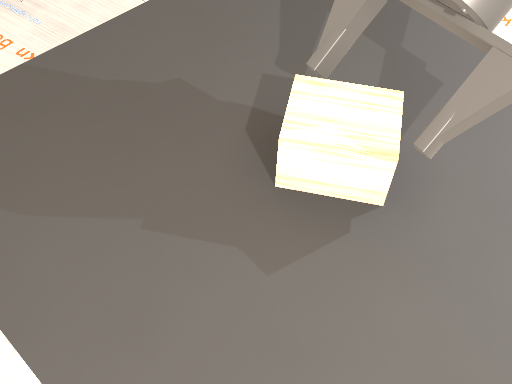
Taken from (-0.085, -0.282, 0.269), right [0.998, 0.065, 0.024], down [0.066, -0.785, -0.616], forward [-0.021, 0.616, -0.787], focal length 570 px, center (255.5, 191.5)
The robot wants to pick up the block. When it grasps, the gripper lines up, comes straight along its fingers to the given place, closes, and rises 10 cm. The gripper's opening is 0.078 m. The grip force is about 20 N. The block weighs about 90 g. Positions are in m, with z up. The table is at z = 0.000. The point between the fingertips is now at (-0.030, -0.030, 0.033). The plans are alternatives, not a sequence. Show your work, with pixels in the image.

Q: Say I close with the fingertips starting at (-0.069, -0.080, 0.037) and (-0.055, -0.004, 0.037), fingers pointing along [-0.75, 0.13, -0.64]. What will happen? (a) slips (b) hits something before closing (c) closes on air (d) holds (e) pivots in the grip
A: Open fingertips: (300, 165) and (324, 73)
Their height above the table: 0.037 m
Way in: clear.
The fingers overlap it by 0.018 m from their tips.
Width at the pads: 0.054 m
Once gripped, the pads press on it head-on.
Weight: about 90 g
Center of mass: (338, 139)
The pads can hold that.
Answer: d

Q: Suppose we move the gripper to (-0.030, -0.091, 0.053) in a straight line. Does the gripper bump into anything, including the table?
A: Path of the gripper's tip: (365, 109) to (379, 165)
Height above the table: 0.033 m to 0.053 m
After 0.010 m, a finger hits the block at (315, 77).
Answer: Yes

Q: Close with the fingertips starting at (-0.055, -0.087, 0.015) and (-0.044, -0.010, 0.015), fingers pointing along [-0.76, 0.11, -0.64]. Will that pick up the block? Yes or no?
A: Open fingertips: (321, 201) and (337, 107)
Their height above the table: 0.015 m
Way in: clear.
The fingers overlap it by 0.046 m from their tips.
Width at the pads: 0.054 m
Once gripped, the pads press on it head-on.
Weight: about 90 g
Center of mass: (338, 139)
The pads can hold that.
Answer: Yes

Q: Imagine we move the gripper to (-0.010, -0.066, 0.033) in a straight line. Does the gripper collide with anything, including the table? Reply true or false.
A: Path of the gripper's tip: (365, 109) to (405, 157)
Height above the table: 0.033 m to 0.033 m
After 0.012 m, a finger hits the block at (324, 81).
Answer: true

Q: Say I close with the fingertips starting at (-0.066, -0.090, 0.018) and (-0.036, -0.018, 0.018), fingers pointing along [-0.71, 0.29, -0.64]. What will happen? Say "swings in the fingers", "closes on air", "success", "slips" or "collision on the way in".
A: Open fingertips: (302, 201) and (351, 113)
Their height above the table: 0.018 m
Way in: a finger hits the block at (402, 98).
Answer: collision on the way in

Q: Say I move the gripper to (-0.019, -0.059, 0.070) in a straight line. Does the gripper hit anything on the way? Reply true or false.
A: Path of the gripper's tip: (365, 109) to (403, 98)
Height above the table: 0.033 m to 0.070 m
Nothing is in the way.
Answer: false

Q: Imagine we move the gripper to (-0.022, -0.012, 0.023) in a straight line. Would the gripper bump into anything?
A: Path of the gripper's tip: (365, 109) to (374, 102)
Height above the table: 0.033 m to 0.023 m
Nothing is in the way.
Answer: No

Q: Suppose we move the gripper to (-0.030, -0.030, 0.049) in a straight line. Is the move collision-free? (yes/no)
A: Path of the gripper's tip: (365, 109) to (370, 89)
Height above the table: 0.033 m to 0.049 m
Nothing is in the way.
Answer: yes
